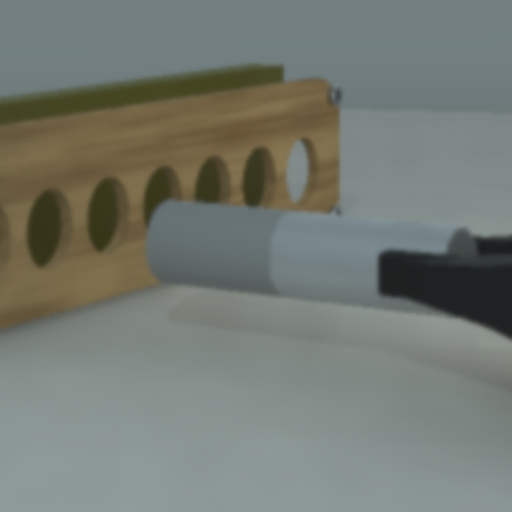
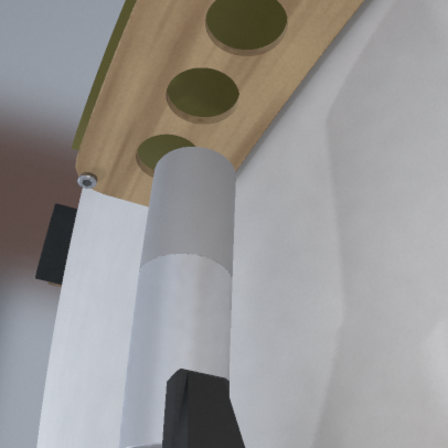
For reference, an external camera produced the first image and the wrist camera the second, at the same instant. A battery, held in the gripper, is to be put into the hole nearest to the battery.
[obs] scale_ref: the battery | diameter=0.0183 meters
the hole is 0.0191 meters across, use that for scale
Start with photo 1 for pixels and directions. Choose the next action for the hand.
It's lined up and straight, so slide it straight in.

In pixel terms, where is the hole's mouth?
(50,229)

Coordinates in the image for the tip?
(166,241)

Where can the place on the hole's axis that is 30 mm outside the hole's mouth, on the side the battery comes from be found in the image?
(164,241)

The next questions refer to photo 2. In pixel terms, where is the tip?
(195,175)

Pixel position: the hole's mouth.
(202,97)

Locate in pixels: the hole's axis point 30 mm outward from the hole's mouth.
(194,175)

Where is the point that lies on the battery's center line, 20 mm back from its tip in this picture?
(188,244)

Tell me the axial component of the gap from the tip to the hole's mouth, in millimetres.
30.2

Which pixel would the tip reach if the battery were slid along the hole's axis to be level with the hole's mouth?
(203,96)

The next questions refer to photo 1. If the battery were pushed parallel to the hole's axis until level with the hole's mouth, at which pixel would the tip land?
(51,229)
